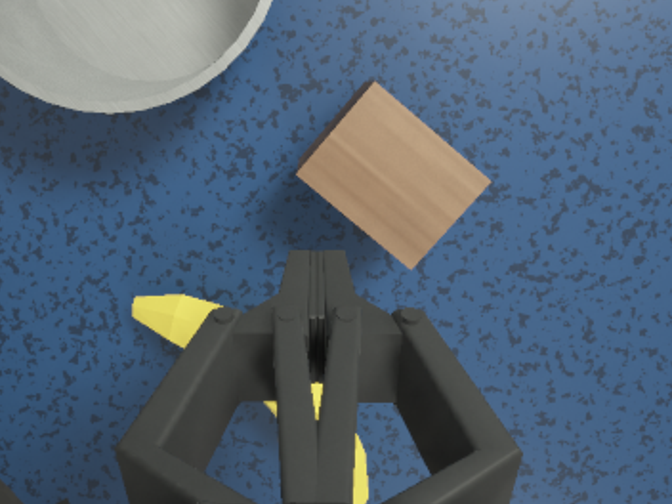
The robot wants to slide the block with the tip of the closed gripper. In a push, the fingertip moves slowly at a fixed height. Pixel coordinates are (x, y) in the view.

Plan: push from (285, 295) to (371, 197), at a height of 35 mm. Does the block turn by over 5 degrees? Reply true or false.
false
